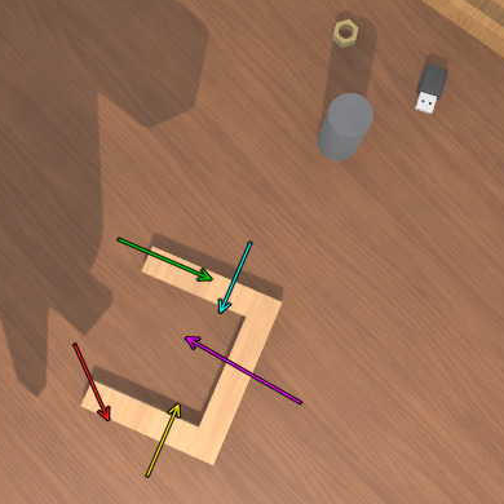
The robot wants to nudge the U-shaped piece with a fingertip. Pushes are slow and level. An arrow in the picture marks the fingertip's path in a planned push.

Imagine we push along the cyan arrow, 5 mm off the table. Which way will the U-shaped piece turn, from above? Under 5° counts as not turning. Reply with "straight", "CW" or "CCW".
straight

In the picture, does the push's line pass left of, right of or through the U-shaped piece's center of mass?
Through it

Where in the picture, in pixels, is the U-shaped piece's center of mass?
(198, 360)

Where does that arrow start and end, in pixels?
From (250, 243) to (220, 311)
